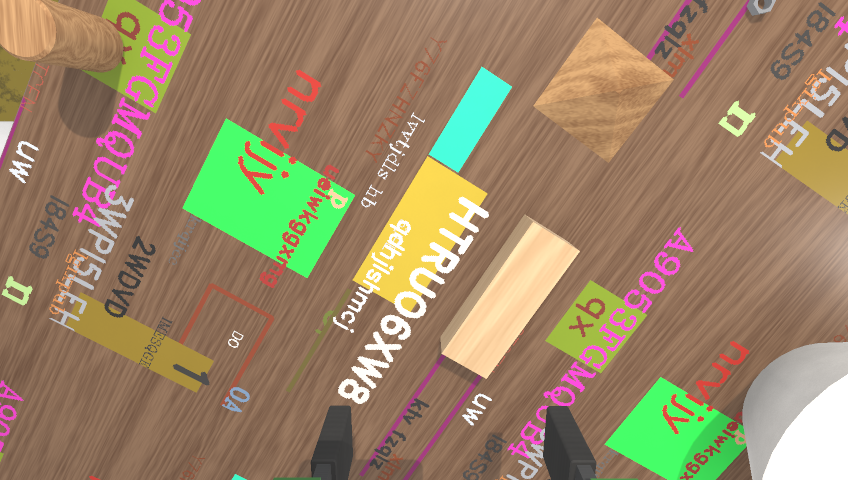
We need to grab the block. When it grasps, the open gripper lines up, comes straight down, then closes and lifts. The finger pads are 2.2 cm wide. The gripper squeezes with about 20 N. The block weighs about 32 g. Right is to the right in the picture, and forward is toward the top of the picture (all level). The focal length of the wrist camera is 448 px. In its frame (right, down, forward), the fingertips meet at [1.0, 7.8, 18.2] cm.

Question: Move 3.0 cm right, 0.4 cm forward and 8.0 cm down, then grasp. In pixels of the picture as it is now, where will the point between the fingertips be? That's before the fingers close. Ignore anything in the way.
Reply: [493, 333]

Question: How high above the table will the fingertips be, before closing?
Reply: 0.9 cm

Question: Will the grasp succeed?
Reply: Yes.

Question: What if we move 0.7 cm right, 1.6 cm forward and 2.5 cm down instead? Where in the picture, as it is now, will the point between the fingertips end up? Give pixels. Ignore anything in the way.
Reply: [461, 363]

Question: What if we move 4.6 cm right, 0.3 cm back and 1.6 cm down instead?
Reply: [550, 414]

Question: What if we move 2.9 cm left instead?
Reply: [377, 431]

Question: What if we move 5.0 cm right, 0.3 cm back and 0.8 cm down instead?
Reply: [565, 426]

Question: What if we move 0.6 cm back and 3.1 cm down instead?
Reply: [444, 399]
